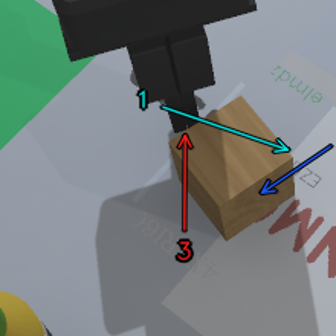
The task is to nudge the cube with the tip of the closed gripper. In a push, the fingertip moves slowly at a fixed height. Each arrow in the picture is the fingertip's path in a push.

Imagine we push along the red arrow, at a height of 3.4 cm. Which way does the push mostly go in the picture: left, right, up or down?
up

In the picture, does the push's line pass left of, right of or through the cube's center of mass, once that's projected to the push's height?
Left of it

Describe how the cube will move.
It slides, and turns clockwise by about 25° (seen from above).
